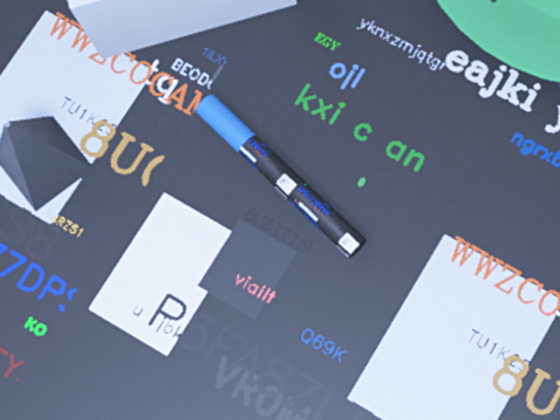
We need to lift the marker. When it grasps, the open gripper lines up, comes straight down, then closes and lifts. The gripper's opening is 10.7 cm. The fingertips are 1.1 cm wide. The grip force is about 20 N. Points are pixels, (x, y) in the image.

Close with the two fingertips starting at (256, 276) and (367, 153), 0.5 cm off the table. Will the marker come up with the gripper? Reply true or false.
true
